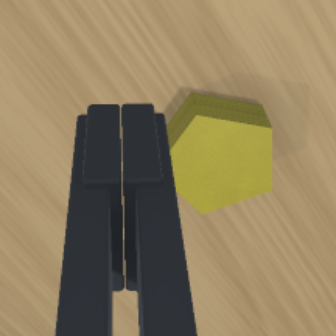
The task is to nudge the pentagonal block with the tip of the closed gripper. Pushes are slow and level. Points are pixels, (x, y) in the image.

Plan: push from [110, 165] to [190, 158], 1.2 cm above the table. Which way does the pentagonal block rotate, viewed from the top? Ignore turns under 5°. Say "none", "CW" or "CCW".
none
